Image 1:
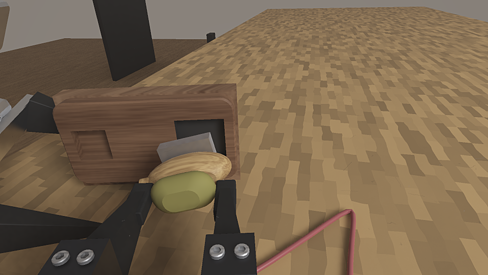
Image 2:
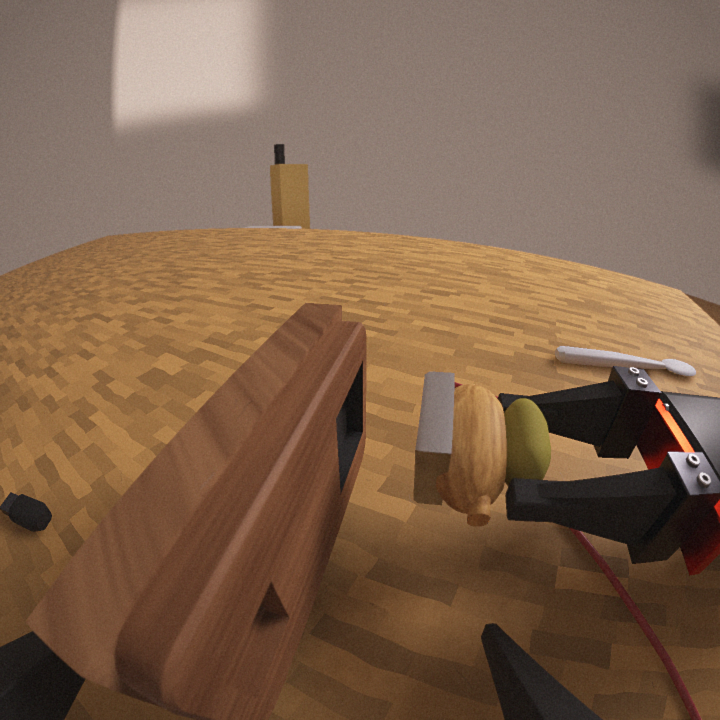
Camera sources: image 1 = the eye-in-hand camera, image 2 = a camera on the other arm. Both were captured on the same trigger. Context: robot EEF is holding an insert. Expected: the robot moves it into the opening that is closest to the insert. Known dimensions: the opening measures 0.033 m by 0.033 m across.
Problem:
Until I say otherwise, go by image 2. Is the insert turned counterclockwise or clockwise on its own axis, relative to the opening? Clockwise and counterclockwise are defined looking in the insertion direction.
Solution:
counterclockwise
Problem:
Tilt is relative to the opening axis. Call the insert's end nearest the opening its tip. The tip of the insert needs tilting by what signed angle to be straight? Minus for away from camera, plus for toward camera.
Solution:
+2°
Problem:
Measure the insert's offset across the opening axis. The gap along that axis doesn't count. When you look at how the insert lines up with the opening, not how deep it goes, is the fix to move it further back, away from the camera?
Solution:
Yes
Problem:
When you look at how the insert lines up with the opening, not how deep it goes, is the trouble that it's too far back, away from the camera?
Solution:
No
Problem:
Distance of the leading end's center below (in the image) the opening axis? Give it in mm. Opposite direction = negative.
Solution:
0.8
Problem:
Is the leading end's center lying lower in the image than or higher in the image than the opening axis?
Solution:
lower
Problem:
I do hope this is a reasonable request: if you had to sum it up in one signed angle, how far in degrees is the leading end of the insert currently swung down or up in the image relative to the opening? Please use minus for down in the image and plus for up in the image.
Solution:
-2°
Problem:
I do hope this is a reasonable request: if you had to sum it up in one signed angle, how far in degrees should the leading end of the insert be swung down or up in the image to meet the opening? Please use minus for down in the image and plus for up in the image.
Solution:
+2°
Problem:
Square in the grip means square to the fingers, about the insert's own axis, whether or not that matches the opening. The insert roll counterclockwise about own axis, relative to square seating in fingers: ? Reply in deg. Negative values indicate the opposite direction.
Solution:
12
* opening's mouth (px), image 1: x=201, y=141
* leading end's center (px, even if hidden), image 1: x=193, y=158
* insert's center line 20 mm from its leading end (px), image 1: x=188, y=176
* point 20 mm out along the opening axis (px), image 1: x=197, y=157
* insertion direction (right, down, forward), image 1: [-0.02, -0.46, 0.89]
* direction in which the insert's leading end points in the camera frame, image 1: [-0.02, -0.41, 0.91]
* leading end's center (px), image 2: x=419, y=438
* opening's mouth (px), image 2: x=351, y=426
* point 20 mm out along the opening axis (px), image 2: x=411, y=435
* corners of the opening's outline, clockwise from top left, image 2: x=362, y=360, x=362, y=432, x=340, y=495, x=335, y=418
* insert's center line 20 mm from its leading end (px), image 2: x=481, y=443
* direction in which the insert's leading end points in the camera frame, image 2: [-0.97, -0.06, 0.23]
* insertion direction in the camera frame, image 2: [-0.97, -0.11, 0.21]
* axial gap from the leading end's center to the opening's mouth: 22.9 mm
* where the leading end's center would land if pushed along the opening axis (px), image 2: x=350, y=429
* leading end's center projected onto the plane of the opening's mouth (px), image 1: x=197, y=140
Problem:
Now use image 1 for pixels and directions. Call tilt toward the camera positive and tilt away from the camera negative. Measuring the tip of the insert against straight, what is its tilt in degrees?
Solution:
-3°
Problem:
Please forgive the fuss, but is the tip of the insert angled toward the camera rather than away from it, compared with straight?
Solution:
No
